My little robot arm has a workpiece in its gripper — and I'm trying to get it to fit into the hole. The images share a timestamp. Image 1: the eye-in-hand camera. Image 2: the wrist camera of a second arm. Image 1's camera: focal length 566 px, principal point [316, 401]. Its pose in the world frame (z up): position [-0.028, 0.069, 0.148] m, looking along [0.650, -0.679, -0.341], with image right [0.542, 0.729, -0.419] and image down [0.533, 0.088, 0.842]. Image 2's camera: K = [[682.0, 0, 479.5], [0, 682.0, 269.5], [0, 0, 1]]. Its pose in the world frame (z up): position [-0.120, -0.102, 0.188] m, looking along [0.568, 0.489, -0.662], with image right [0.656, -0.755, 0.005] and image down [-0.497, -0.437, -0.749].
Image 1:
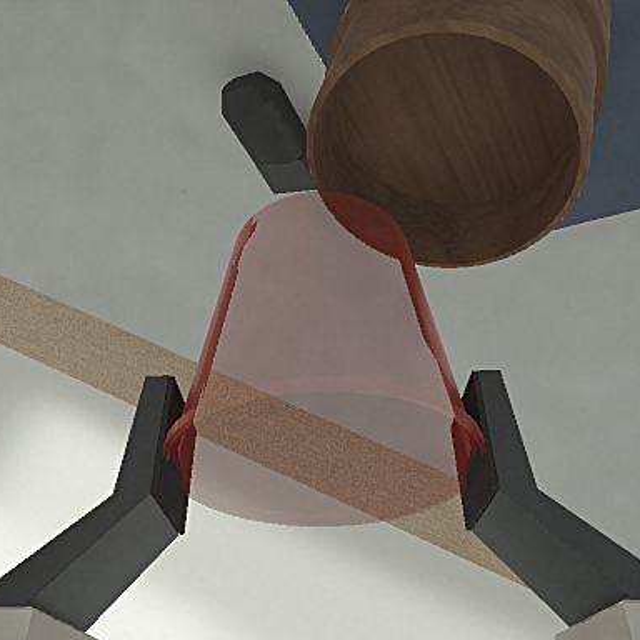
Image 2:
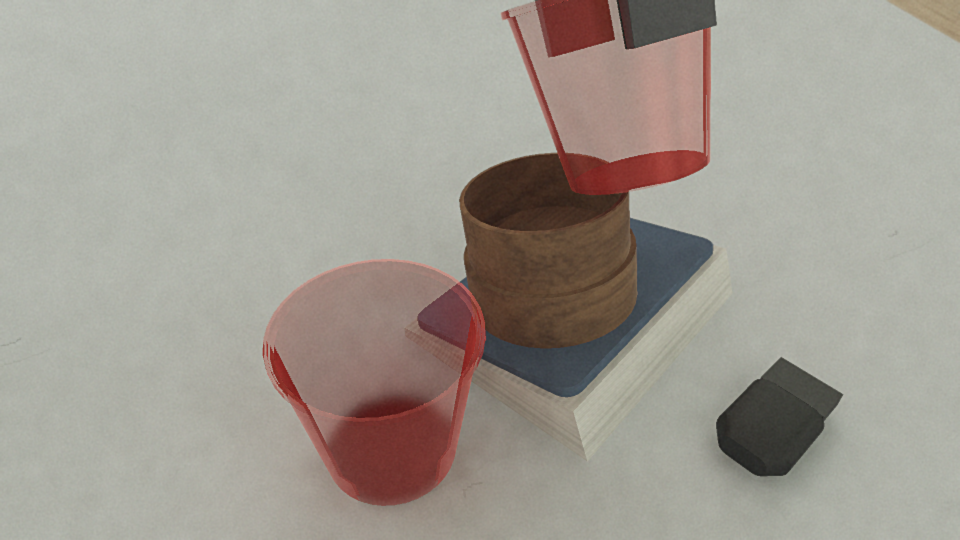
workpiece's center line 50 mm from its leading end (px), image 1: [323, 454]
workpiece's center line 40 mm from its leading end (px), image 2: [613, 36]
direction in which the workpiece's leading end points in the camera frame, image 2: [0.25, 0.92, 0.31]
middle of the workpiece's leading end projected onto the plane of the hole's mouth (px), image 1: [331, 236]
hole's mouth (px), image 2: [542, 189]
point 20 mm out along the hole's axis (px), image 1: [419, 240]
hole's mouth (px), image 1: [438, 170]
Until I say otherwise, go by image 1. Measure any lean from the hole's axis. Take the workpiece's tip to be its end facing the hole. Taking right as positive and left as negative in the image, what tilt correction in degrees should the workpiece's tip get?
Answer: 16°
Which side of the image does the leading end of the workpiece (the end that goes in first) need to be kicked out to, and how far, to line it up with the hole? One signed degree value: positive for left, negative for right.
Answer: -16°
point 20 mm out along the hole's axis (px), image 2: [536, 132]
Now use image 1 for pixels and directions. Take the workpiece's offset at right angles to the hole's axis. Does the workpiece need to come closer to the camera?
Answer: Yes.
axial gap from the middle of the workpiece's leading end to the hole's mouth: 10 mm
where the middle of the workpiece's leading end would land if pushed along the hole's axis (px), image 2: [638, 200]
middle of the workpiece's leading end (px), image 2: [638, 172]
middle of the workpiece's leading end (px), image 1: [320, 264]
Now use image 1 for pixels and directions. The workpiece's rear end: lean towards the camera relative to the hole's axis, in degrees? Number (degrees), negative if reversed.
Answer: 5
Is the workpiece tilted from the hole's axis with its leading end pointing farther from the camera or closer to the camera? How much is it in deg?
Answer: farther, 5°
